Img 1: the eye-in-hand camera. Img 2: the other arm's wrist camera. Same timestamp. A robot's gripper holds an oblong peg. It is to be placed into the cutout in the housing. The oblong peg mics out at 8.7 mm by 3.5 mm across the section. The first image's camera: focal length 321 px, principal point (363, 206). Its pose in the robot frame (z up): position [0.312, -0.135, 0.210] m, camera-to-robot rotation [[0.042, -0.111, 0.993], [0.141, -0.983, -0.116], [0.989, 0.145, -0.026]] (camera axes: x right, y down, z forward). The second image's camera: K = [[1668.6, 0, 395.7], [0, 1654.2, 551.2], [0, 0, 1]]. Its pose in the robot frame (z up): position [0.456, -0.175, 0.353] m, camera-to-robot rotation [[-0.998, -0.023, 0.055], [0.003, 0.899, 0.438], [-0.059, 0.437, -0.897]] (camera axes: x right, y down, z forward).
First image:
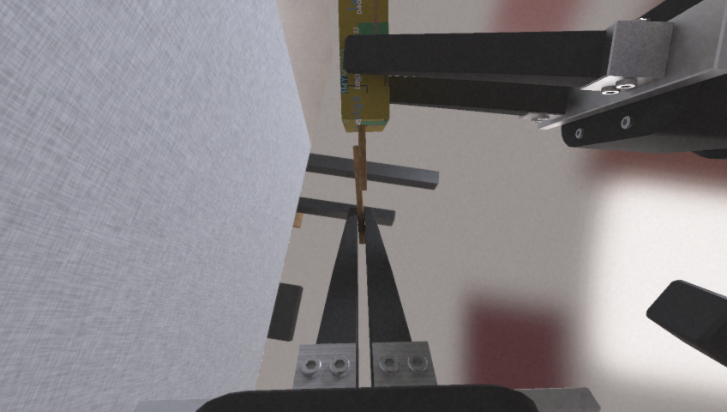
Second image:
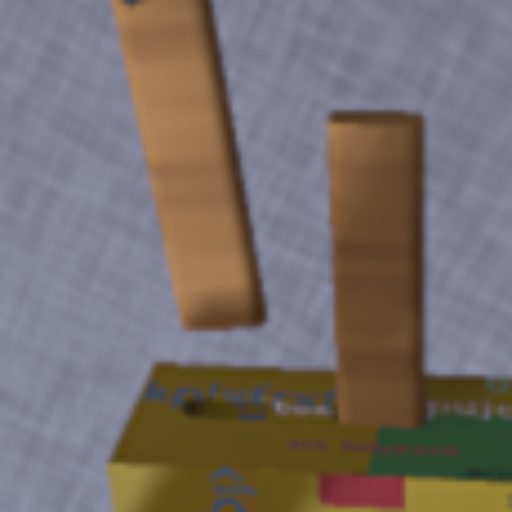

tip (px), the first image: (356, 145)
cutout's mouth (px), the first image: (361, 130)
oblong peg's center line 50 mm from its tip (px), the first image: (362, 237)
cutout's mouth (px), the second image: (230, 406)
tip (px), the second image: (224, 321)
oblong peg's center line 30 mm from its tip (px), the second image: (166, 21)
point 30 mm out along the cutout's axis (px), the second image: (206, 115)
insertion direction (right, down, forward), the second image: [0.01, 0.82, 0.58]
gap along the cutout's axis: 7.9 mm
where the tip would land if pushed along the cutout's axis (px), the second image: (230, 391)
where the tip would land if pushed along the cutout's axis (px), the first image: (355, 130)
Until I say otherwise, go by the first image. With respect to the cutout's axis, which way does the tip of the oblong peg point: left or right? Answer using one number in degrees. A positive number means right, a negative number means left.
-2
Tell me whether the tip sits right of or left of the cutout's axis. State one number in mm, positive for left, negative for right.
3.0
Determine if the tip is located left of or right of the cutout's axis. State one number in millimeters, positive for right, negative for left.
-3.0
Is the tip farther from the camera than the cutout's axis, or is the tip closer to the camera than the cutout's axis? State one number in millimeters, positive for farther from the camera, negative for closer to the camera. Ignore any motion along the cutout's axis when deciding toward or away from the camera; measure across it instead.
0.6
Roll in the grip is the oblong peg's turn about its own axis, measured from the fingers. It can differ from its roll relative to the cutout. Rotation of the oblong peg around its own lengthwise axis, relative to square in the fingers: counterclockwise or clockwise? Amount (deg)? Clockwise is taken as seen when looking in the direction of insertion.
0°
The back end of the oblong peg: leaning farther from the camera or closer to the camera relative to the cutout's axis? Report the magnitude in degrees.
farther, 5°
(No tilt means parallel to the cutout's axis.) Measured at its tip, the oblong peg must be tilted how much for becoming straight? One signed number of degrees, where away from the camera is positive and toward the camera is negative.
+5°
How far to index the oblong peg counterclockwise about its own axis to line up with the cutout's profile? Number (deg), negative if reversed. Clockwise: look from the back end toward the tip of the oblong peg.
0
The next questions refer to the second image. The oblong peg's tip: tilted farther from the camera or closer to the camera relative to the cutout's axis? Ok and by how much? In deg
farther, 1°
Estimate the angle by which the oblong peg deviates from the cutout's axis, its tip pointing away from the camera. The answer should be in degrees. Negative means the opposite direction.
1
